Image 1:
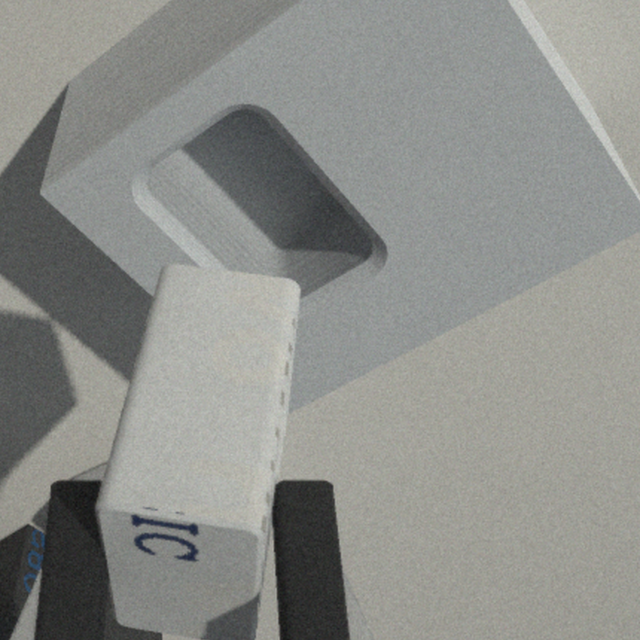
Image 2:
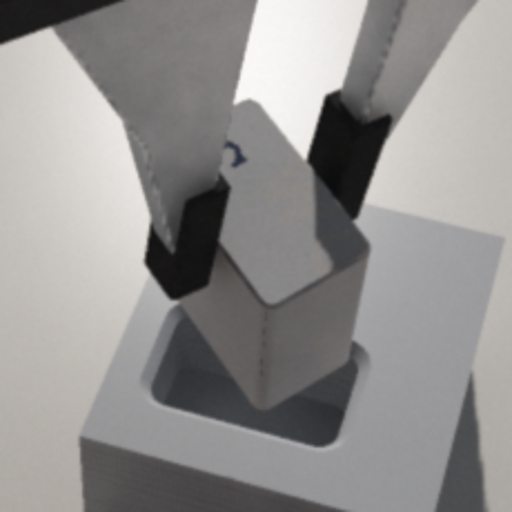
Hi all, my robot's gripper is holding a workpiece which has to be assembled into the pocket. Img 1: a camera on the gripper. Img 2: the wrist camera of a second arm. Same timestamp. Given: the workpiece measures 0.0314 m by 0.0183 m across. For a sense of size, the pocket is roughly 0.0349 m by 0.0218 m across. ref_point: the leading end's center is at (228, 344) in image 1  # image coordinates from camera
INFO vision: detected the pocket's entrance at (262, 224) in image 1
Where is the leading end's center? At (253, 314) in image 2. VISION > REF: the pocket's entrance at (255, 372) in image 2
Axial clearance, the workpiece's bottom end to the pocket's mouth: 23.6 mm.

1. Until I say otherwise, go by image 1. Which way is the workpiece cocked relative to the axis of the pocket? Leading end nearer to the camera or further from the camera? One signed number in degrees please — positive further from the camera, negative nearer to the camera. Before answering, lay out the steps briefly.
Leading end at (228, 344)
30 mm back along its center line: (190, 537)
If it were straight, that would be at (226, 520)
The difference has a component of 22.0 px further from the camera
At about 5.2 px/mm, that's 22.0 / 5.2 = 4.2 mm
Its back end leans asin(4.2 / 30) = 8° that way, so its leading end points nearer to the camera
So: -8
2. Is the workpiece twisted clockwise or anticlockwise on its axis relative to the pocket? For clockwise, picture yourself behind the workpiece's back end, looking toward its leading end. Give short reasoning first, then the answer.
Across its leading end, its midline runs from (168, 336) to (290, 352)
Matched to the pocket, that would run from (183, 362) to (277, 325)
So it's rolled about 40° clockwise
So: clockwise
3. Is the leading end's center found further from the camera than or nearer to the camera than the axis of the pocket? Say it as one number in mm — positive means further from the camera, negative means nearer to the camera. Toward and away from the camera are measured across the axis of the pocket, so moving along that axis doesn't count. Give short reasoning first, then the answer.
Image 1: leading end at (228, 344), pocket at (262, 224)
Image 2: leading end at (253, 314), pocket at (255, 372)
Let g be the gap along the axis, d the offset away from image 1's camera, and s the offset to the right in image 1
s ≈ -5.0 mm
In image 1 it looks 16.6 mm out along the axis: 0.59 g + 0.81 d + 0.02 s = 16.6
In image 2 it looks 9.4 mm out along the axis: 0.6 g - 0.6 d + 0.53 s = 9.4
Solving: g = 23.5 mm, d = 3.5 mm
So: 3.5
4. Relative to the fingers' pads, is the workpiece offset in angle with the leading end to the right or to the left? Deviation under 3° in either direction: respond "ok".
right
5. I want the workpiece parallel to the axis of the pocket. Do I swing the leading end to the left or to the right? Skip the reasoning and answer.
left
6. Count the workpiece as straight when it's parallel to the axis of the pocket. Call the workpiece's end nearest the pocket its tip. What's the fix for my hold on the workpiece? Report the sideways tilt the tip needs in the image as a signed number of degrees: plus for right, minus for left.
-9°
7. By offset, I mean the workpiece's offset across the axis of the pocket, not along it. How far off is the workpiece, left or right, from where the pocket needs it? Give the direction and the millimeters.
5.0 mm left
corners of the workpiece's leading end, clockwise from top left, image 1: (164, 262), (297, 279), (283, 415), (171, 399)
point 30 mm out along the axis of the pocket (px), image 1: (265, 358)
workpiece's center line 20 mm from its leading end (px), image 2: (256, 254)
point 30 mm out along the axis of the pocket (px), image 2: (268, 263)
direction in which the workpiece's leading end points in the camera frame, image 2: [0.02, 0.38, 0.93]
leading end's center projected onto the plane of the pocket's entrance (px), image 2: (244, 398)
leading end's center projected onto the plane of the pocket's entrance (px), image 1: (230, 242)
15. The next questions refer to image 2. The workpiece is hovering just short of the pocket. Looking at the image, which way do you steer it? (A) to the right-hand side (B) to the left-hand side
A
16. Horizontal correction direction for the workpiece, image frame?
right
